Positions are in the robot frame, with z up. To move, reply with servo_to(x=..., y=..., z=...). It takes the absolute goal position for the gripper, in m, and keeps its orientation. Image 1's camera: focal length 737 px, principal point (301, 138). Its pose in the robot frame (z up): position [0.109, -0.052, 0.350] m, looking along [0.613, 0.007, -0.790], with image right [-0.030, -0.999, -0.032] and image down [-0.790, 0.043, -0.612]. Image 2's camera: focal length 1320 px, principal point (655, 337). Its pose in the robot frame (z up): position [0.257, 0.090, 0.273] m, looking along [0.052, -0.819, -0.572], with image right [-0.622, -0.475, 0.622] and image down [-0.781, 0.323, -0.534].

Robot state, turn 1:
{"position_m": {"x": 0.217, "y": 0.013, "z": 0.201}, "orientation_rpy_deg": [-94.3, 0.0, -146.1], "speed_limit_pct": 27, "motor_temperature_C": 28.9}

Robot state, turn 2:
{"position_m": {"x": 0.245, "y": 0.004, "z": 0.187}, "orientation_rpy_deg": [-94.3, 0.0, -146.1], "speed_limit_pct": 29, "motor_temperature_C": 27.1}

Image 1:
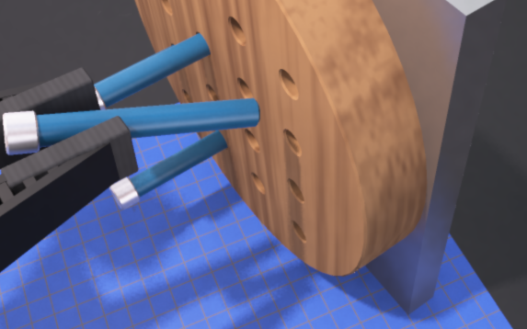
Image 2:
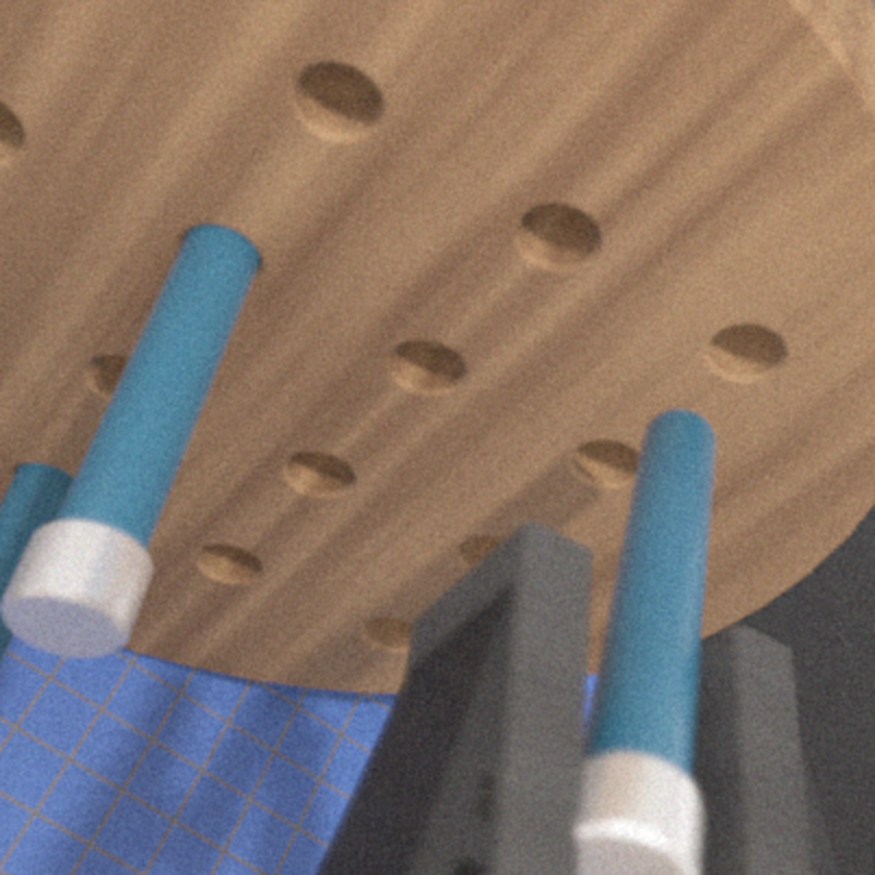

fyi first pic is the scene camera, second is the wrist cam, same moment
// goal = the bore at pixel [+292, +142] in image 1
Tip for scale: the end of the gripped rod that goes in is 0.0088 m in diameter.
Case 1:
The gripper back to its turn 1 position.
servo_to(x=0.217, y=0.013, z=0.201)

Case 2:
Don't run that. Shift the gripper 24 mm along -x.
servo_to(x=0.221, y=0.004, z=0.187)

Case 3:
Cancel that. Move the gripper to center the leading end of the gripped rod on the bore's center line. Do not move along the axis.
servo_to(x=0.242, y=0.002, z=0.167)
